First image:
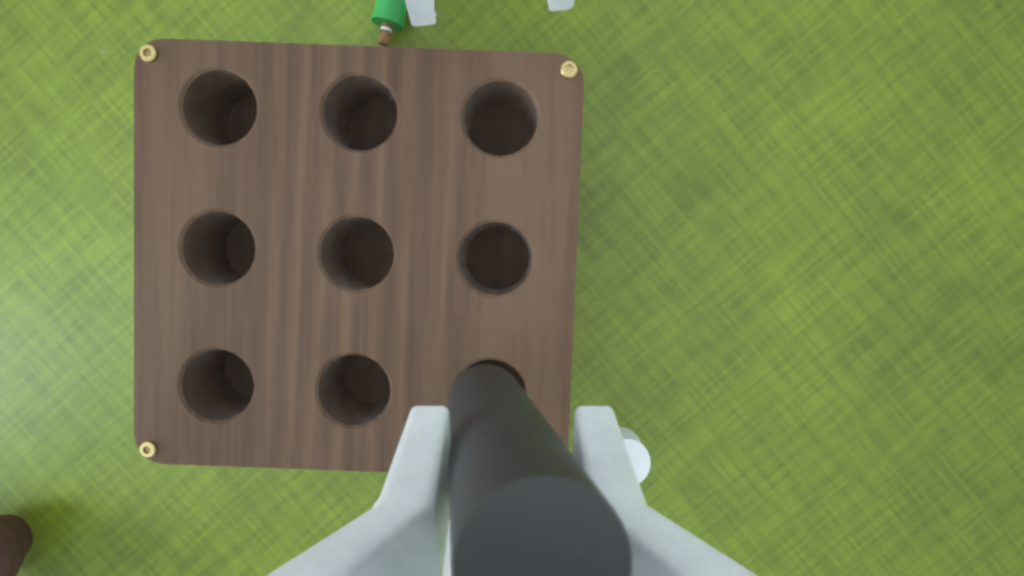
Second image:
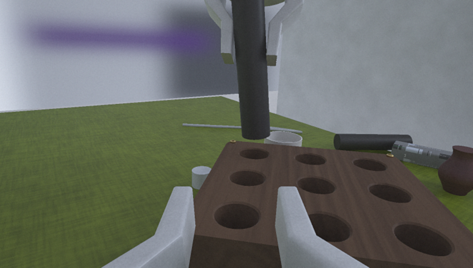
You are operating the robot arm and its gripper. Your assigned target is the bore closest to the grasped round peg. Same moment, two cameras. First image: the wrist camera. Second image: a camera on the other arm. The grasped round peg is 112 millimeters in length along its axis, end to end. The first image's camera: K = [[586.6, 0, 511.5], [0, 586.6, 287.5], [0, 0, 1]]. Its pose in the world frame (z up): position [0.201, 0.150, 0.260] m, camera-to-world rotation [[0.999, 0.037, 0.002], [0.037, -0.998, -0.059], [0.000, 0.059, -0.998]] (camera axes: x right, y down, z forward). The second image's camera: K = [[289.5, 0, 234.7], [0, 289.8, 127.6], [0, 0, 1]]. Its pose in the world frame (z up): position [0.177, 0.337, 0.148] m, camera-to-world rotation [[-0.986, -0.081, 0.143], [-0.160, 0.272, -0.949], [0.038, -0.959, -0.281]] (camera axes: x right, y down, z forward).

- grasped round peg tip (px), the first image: x=485, y=402
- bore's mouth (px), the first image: x=490, y=395
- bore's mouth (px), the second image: x=253, y=153

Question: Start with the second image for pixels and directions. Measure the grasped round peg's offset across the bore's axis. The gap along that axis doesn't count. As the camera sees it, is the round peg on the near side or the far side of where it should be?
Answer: the near side

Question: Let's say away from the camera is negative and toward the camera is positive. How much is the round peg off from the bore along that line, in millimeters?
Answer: +2.4 mm

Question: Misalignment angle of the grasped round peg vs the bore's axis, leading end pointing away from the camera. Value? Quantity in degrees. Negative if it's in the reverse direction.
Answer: 3.0

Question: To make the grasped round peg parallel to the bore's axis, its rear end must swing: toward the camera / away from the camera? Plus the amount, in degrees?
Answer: away, 3.0°
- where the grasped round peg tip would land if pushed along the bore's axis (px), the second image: x=254, y=154
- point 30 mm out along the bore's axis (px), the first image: x=486, y=419
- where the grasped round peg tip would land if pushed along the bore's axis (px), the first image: x=487, y=389
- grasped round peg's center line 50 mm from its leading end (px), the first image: x=499, y=443
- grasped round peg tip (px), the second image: x=256, y=134
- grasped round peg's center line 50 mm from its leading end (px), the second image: x=252, y=75
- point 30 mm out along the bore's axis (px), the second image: x=255, y=120

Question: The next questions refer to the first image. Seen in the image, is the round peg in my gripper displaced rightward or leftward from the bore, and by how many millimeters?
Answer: Leftward, 1.1 mm

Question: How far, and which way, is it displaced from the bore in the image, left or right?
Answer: 1.1 mm left

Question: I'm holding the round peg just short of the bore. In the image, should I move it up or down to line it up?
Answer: down
